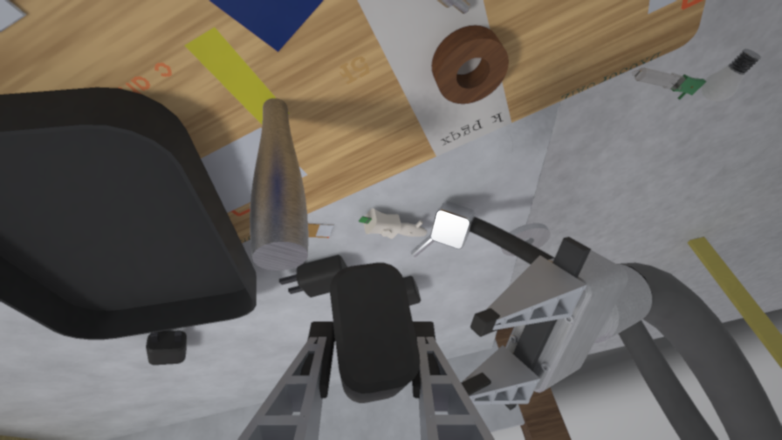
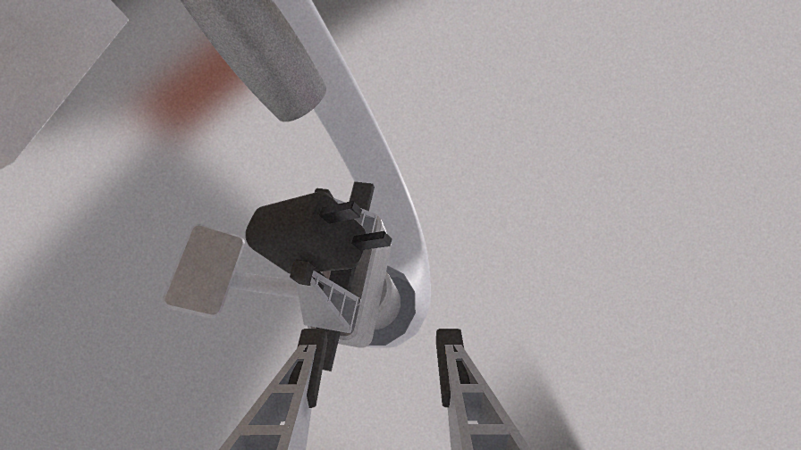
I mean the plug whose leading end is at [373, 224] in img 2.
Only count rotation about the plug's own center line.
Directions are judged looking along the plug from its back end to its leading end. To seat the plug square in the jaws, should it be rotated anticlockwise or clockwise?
Clockwise

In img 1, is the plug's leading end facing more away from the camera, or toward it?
Away

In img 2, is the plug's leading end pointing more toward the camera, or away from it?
Toward
